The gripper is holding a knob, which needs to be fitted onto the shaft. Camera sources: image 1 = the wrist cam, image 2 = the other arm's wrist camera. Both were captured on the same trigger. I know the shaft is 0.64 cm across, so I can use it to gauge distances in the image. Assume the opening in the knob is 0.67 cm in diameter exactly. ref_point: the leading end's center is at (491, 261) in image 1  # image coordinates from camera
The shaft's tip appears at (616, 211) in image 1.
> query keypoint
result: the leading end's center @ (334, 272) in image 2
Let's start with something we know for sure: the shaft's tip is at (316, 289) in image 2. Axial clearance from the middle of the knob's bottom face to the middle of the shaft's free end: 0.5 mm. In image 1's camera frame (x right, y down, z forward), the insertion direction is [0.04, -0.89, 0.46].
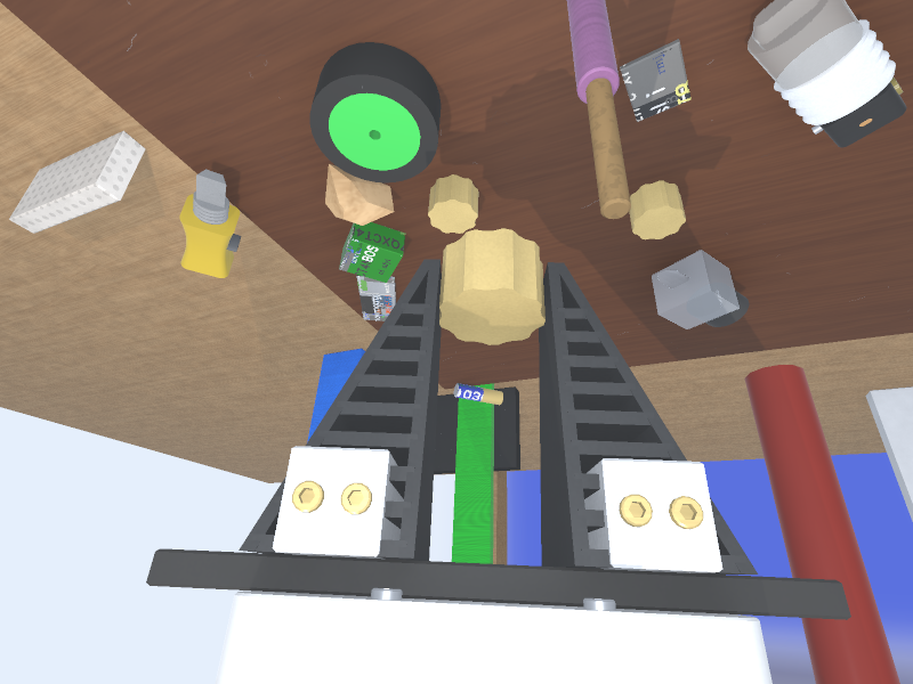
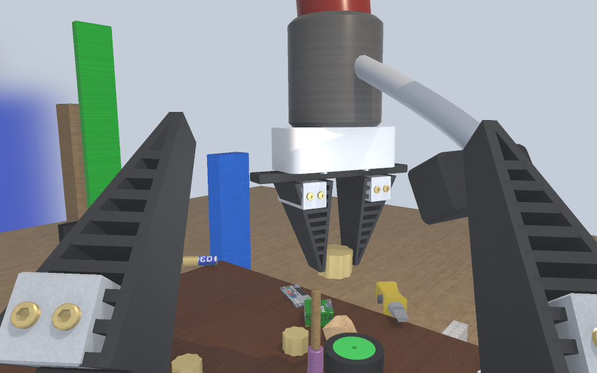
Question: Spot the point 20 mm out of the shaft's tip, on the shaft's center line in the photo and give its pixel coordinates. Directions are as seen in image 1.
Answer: (627, 287)
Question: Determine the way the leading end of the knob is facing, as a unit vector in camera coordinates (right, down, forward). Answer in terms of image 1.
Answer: [0.04, -0.87, 0.49]
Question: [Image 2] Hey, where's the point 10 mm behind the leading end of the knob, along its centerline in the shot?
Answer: (334, 259)
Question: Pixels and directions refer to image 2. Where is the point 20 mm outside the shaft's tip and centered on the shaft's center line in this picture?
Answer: (316, 260)
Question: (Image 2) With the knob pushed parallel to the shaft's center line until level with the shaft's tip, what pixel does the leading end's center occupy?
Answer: (334, 273)
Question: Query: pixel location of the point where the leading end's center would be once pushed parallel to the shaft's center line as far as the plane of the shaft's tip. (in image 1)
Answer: (491, 260)
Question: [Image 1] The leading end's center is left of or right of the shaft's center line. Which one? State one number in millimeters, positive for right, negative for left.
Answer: -29.3
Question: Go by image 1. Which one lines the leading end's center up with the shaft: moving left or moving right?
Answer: Right
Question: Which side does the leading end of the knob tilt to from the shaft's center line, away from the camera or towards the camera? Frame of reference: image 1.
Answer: Away
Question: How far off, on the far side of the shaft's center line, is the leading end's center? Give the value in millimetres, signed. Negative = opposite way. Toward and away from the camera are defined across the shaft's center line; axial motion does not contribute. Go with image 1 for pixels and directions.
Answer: +13.3
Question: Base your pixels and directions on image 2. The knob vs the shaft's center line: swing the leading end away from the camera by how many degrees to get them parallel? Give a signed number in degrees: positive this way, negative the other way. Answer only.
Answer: -1.5
